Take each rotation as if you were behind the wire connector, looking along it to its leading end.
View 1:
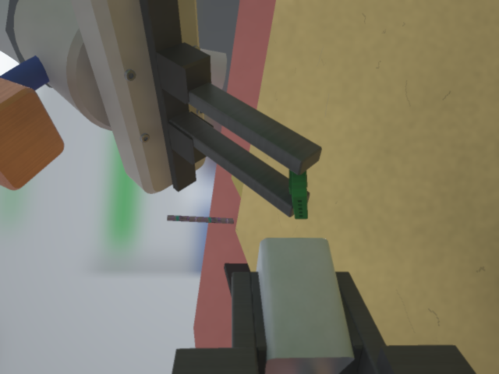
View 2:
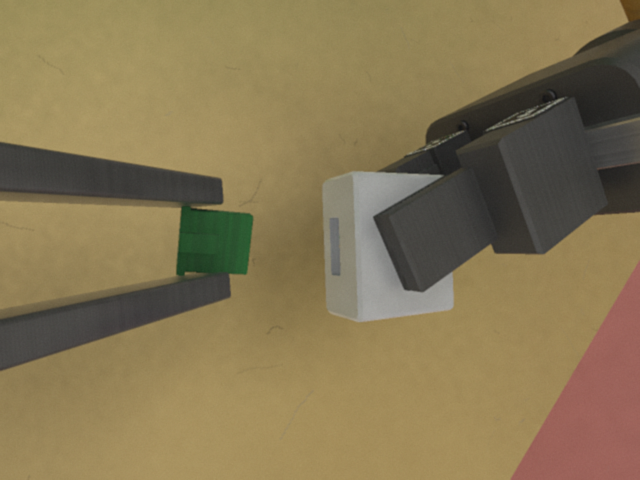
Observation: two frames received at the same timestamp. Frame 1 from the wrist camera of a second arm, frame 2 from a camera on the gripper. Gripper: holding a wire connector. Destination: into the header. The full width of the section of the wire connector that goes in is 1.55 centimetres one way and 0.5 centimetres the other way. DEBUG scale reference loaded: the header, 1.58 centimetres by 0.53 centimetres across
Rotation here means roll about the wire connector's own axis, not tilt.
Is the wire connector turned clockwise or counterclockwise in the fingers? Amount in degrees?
clockwise, 12°
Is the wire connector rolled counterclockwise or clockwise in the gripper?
clockwise
